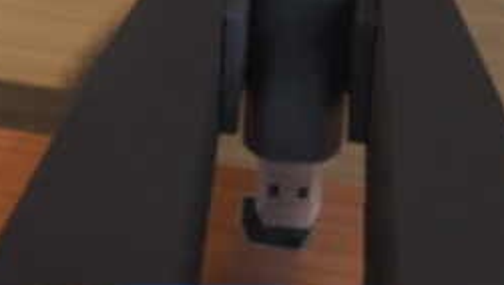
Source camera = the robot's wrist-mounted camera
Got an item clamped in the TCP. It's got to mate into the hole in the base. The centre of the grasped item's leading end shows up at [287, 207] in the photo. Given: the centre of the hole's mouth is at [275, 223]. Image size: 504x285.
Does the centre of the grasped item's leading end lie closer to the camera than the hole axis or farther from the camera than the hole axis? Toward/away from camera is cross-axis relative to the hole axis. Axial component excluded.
Farther
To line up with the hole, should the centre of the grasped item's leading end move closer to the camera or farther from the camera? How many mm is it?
Closer, 1 mm
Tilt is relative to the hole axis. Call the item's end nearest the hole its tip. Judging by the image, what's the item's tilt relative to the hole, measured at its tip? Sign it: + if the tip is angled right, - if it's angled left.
6°
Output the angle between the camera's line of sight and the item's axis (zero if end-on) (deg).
48°
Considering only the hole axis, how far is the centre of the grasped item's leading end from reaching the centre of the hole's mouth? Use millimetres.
2 mm
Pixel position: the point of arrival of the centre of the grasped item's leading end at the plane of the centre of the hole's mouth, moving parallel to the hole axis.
[285, 218]
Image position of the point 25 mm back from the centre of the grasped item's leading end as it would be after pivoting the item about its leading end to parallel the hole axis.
[323, 43]
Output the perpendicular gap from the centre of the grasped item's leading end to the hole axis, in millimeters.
2 mm
